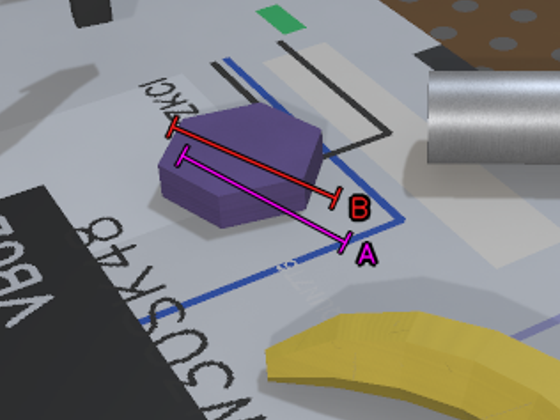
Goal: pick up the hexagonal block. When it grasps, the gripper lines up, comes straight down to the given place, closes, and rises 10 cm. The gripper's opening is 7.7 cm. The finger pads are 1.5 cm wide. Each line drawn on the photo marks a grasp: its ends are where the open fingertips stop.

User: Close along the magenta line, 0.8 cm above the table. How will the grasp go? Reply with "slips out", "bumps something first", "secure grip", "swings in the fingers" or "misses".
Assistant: bumps something first
